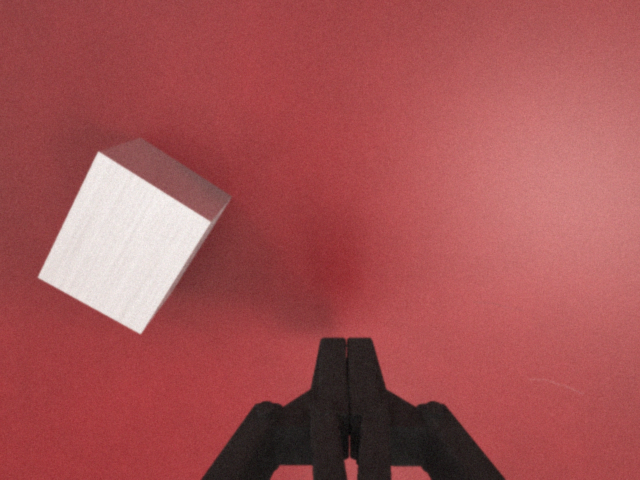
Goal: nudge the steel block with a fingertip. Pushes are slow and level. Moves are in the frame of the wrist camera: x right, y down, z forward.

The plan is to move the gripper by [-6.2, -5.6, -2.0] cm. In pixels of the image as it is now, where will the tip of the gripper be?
[138, 183]

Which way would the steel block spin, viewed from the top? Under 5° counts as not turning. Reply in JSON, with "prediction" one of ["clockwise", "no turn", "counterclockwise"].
{"prediction": "counterclockwise"}
